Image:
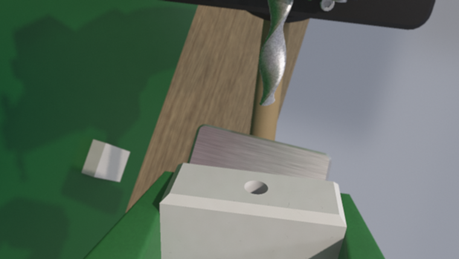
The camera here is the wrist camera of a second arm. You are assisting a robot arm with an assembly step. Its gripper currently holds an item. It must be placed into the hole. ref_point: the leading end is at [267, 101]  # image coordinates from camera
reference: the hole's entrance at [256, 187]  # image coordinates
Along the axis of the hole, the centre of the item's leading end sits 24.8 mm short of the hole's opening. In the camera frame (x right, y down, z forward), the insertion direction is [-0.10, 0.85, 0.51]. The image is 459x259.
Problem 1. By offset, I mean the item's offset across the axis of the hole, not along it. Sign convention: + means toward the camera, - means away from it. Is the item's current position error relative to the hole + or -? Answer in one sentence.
The error is +.

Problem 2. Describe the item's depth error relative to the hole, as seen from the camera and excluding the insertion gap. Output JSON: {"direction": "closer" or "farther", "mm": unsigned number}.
{"direction": "closer", "mm": 2.2}
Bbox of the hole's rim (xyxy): [244, 180, 268, 194]
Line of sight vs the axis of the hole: 55.7 deg
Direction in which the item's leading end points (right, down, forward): [-0.10, 0.85, 0.51]
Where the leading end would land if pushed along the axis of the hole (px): [256, 192]
